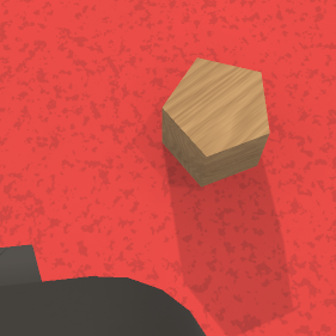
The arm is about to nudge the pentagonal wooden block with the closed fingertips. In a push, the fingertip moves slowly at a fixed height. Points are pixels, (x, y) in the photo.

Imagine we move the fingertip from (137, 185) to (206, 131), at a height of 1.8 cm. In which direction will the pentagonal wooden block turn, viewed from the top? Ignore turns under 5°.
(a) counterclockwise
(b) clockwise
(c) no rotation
c
